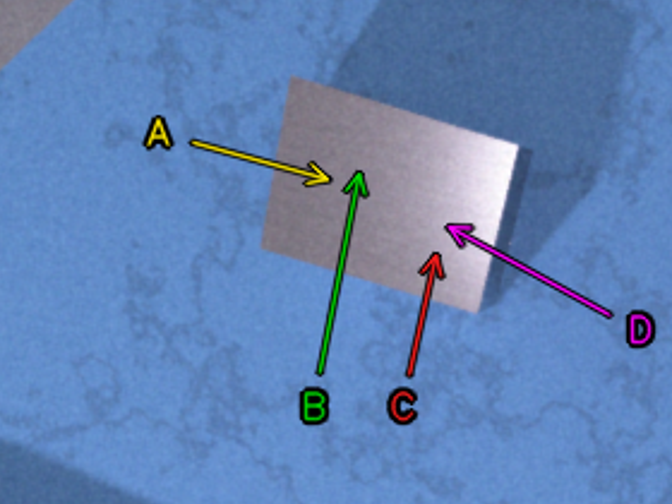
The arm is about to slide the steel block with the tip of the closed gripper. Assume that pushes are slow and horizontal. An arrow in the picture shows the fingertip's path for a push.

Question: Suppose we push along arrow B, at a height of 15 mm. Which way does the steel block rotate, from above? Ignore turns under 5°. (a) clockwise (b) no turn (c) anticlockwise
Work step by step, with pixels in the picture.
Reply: The push goes from (319, 372) to (359, 173).
In the picture, it goes mostly up.
The center of mass is at (400, 198).
The push's line passes left of the center of mass.
Pushing up, left of the center of mass, turns it clockwise.
Answer: a
